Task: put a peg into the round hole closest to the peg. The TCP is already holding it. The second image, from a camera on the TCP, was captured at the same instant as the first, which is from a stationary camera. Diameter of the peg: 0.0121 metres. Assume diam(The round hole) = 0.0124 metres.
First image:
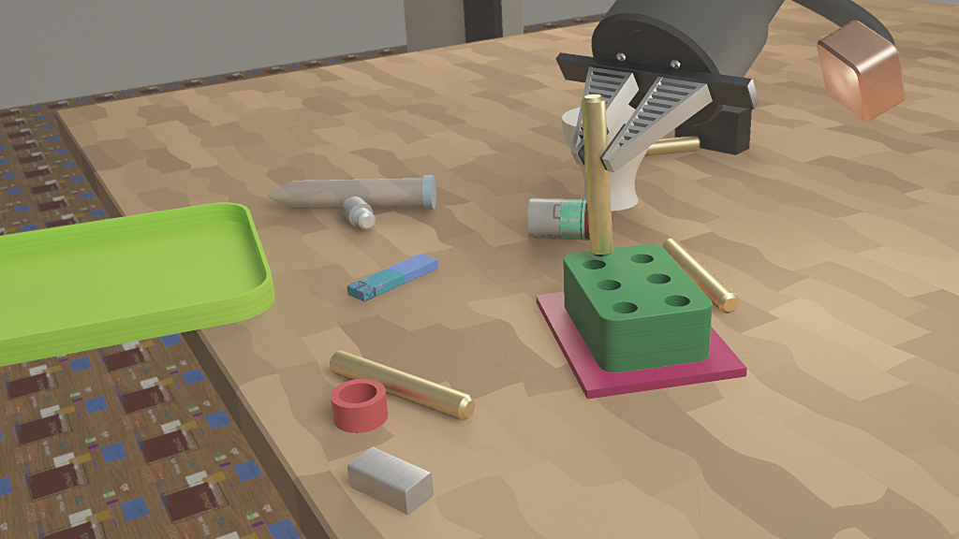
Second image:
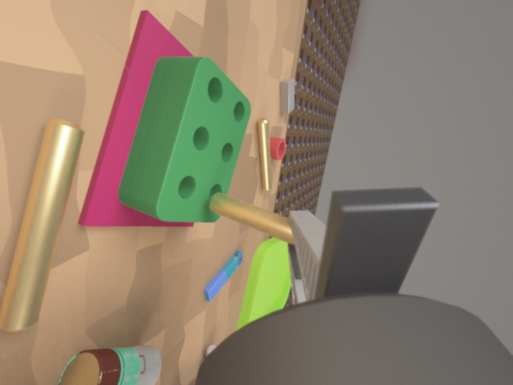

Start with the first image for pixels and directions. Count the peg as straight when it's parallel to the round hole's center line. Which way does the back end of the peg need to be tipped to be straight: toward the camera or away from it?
The back end needs to be tipped toward the camera.
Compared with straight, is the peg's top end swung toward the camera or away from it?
The top end is swung away from the camera.
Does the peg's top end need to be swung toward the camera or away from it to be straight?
The top end needs to be swung toward the camera.
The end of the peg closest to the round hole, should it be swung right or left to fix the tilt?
It should be swung left.
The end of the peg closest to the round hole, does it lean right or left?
It leans right.
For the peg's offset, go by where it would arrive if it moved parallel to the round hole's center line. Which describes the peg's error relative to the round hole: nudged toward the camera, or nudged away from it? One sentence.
It's nudged away from the camera.
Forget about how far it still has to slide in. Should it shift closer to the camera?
Yes
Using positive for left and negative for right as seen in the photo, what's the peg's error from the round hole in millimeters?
-4.1 mm
